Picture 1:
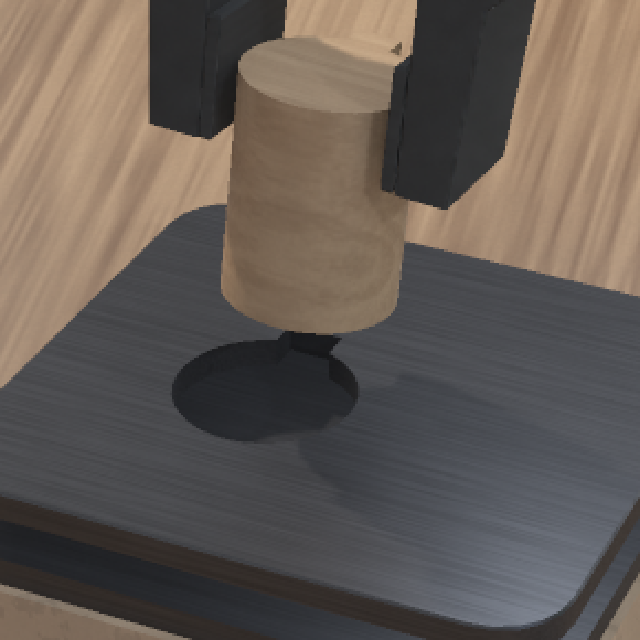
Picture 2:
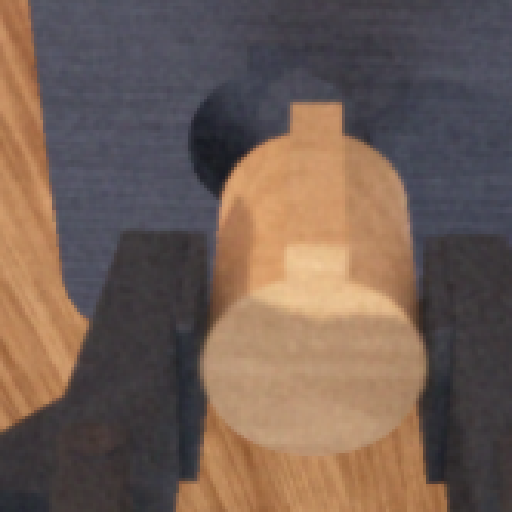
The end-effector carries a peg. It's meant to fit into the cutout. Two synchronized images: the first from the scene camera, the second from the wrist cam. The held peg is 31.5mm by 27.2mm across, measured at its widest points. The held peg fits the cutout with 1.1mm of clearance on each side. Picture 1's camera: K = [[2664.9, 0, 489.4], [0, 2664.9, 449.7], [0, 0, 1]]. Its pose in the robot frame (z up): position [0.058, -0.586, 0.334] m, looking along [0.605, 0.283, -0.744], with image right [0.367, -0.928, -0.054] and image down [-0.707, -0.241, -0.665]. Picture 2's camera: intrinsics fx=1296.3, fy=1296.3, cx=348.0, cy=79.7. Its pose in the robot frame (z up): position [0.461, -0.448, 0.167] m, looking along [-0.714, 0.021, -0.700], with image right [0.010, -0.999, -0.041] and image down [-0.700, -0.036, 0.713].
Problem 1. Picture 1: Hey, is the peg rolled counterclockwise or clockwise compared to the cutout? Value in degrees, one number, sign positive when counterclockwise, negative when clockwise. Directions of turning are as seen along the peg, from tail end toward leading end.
-0.5
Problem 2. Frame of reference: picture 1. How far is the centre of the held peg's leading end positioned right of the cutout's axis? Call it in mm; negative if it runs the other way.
+6.9
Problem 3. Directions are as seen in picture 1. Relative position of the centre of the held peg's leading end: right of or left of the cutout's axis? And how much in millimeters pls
6.9 mm right
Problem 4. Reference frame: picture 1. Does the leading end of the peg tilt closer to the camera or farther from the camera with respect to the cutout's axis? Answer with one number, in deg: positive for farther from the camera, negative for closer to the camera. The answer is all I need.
-3.3
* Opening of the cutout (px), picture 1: (265, 390)
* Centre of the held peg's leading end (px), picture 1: (309, 290)
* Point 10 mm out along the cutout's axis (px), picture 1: (264, 336)
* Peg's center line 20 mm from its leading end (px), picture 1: (321, 172)
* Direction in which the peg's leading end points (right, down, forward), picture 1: [-0.12, 0.85, 0.51]
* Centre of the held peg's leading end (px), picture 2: (314, 212)
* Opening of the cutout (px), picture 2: (279, 149)
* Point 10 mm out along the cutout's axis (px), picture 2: (274, 185)
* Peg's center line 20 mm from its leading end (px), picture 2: (314, 292)
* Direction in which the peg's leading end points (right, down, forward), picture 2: [-0.02, -0.44, 0.90]
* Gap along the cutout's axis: 19.0 mm
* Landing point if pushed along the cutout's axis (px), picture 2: (321, 140)
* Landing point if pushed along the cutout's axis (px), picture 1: (309, 393)
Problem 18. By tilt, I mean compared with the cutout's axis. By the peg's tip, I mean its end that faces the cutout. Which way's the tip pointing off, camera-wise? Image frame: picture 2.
Away from the camera.
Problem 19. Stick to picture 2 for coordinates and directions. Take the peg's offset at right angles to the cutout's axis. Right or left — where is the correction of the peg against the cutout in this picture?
Left
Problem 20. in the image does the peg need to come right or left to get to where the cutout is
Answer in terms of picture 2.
left
